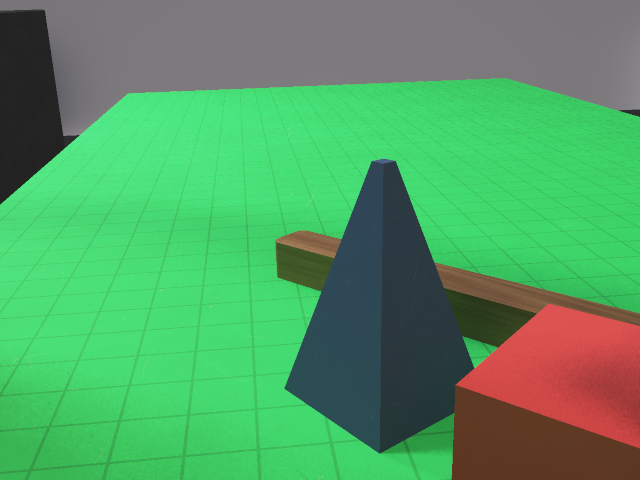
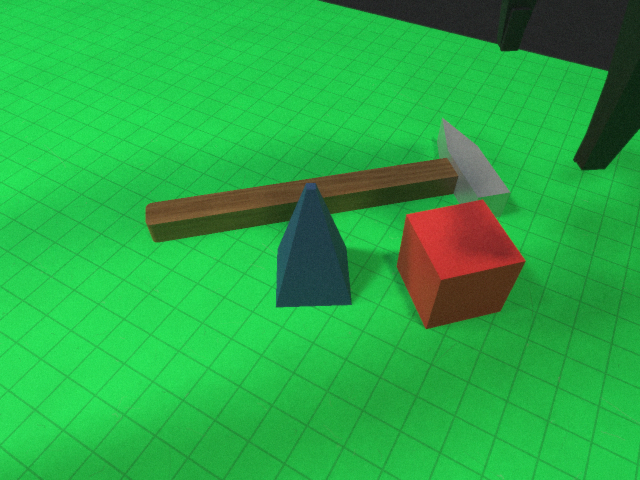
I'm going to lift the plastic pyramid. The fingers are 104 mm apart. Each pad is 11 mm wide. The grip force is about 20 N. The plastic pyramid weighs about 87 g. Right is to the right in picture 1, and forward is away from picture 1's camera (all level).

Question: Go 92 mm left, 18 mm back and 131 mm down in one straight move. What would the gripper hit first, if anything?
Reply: The cube
